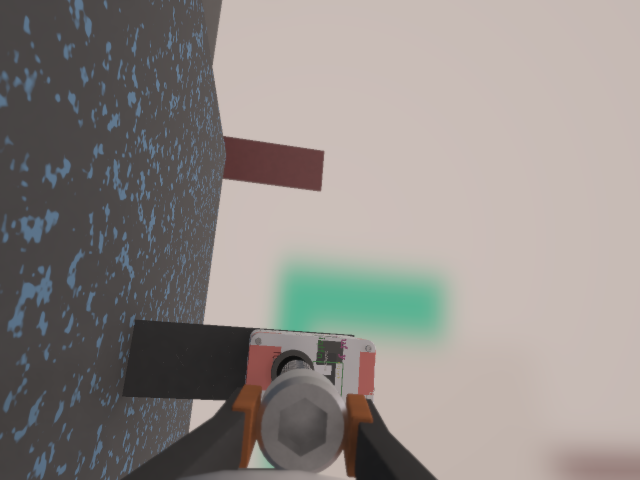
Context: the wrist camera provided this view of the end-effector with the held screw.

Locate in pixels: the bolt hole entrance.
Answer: (292, 372)

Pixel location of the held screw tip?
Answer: (296, 377)

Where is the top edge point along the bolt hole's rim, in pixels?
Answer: (293, 355)

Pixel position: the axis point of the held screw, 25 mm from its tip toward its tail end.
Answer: (297, 384)

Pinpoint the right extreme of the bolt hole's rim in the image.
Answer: (309, 372)

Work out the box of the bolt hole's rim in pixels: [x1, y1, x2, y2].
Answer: [276, 355, 309, 389]

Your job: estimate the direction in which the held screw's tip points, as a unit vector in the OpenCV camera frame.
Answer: [-0.08, 0.20, 0.98]

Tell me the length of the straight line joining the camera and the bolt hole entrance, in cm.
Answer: 25.8 cm

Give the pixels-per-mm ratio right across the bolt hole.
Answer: 1.6

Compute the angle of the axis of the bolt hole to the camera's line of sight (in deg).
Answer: 10

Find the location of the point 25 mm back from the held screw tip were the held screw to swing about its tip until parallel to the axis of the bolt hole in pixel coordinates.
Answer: (302, 384)

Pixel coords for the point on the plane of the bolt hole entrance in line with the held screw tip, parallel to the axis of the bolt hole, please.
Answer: (293, 372)

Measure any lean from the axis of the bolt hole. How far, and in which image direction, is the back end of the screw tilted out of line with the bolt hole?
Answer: 6° to the left

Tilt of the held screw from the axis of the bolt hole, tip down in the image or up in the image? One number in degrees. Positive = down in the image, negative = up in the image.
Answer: 0

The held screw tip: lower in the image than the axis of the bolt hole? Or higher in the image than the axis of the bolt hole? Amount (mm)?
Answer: 0 mm
